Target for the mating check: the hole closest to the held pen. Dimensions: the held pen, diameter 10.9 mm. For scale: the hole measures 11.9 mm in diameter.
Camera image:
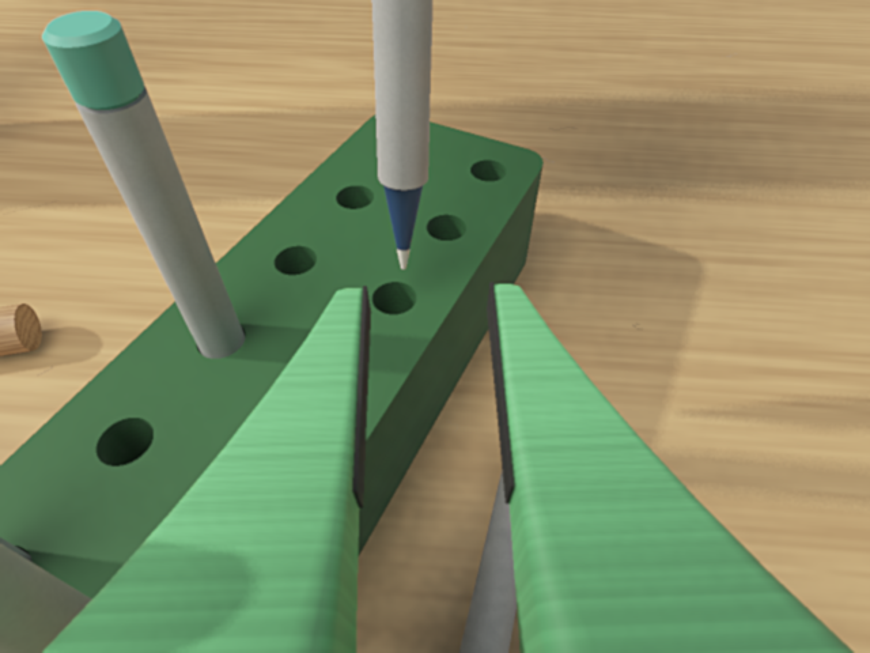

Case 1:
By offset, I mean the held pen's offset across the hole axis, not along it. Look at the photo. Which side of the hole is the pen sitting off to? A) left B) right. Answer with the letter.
B

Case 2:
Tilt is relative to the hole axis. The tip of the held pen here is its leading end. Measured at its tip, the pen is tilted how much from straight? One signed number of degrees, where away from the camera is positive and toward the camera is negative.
-8°

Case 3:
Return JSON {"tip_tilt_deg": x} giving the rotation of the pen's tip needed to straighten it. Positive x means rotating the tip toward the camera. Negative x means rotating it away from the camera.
{"tip_tilt_deg": -8}

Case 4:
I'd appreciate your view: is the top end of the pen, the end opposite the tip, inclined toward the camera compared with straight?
No

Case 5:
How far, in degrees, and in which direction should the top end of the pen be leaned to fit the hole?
2° to the left
